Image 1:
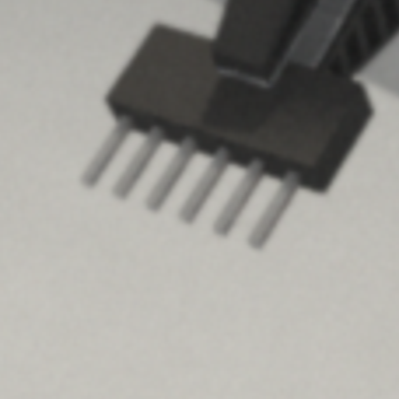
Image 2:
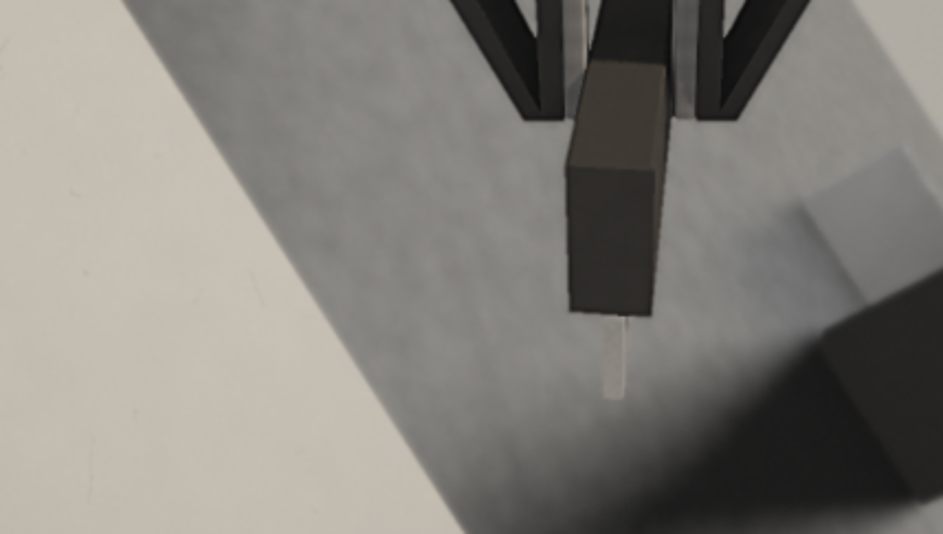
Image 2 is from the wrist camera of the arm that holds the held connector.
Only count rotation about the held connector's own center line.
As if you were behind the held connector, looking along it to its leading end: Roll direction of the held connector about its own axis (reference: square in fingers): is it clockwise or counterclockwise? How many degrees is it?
Clockwise, 5 deg

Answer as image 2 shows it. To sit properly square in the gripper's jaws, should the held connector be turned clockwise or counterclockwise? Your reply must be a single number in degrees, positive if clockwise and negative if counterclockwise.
-5

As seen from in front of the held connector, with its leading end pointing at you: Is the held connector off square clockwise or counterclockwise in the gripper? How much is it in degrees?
Counterclockwise, 5 deg
